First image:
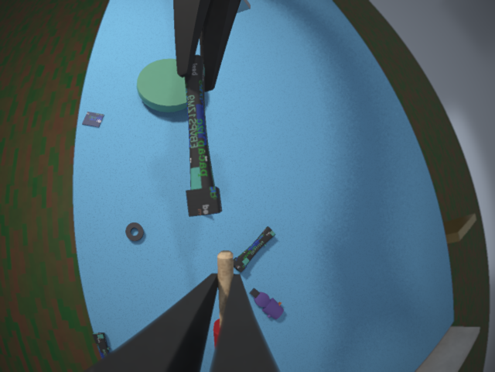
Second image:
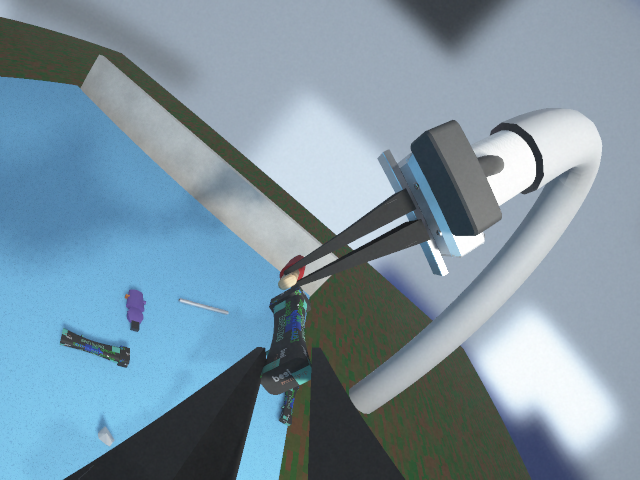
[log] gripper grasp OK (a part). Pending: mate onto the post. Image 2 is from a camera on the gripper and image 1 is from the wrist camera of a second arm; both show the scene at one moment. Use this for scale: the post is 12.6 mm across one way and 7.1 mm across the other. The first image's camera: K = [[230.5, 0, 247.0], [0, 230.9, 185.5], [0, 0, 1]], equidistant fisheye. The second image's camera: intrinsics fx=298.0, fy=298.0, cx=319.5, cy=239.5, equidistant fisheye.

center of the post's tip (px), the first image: (225, 252)
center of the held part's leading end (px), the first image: (206, 214)
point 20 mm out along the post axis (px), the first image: (224, 208)
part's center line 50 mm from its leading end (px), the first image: (196, 109)
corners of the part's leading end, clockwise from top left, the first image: (188, 217), (195, 214), (222, 211), (219, 213)
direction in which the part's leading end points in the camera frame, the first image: [0.12, 0.99, -0.06]
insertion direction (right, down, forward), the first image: [0.00, 1.00, -0.06]
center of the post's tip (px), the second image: (287, 282)
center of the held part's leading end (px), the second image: (290, 301)
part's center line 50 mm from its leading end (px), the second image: (288, 341)
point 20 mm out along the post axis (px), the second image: (283, 288)
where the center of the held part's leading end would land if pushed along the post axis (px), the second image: (292, 294)
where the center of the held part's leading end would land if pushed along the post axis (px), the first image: (207, 252)
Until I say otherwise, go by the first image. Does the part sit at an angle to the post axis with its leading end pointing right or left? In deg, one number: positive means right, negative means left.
+7
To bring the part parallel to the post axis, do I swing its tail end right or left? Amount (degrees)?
right, 7 deg
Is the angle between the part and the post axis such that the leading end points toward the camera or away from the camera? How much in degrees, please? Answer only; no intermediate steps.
toward, 1 deg
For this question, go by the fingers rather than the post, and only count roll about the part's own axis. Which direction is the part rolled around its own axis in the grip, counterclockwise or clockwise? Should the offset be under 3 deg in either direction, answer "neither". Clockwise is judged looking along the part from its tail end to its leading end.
counterclockwise
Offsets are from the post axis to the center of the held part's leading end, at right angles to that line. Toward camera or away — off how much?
2 mm away from the camera.
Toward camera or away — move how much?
2 mm toward the camera.
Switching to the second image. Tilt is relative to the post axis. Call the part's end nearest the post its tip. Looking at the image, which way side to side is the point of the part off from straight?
Left
